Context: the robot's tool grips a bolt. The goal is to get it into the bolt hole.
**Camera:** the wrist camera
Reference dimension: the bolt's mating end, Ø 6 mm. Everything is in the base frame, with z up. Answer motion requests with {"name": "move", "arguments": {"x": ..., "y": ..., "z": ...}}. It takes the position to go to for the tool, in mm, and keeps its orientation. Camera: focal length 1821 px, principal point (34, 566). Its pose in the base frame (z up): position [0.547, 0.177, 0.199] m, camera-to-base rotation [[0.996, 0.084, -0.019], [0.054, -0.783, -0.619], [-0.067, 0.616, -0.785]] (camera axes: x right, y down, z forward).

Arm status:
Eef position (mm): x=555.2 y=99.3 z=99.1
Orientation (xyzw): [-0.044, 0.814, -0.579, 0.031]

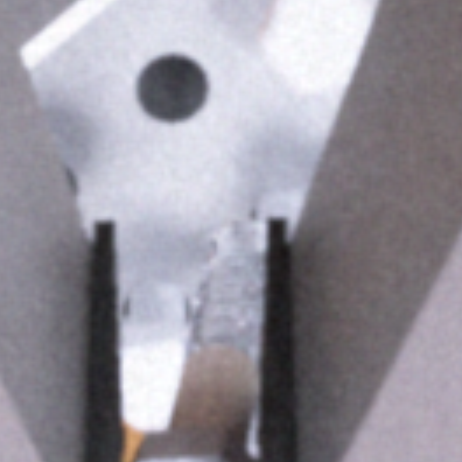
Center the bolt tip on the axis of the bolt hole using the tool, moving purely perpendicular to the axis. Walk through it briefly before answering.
Now at x=555.2 y=99.3 z=99.1
Move by x=-6.3 y=-0.2 z=0.0
x: 555.2 - 6.3 = 548.9
y: 99.3 - 0.2 = 99.1
z: 99.1 + 0.0 = 99.1
=> {"name": "move", "arguments": {"x": 548.9, "y": 99.1, "z": 99.1}}

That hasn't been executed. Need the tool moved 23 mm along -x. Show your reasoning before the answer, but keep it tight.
Now at x=555.2 y=99.3 z=99.1
Move by x=-23.0 y=0.0 z=0.0
x: 555.2 - 23.0 = 532.2
y: 99.3 + 0.0 = 99.3
z: 99.1 + 0.0 = 99.1
=> {"name": "move", "arguments": {"x": 532.2, "y": 99.3, "z": 99.1}}

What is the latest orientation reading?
[-0.044, 0.814, -0.579, 0.031]
